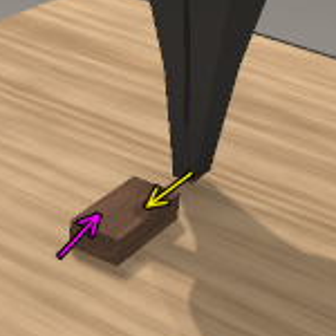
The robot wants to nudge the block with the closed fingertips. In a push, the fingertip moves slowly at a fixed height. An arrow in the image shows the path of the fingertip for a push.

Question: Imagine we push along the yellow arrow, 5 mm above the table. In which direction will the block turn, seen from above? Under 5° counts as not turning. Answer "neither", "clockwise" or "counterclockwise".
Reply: neither
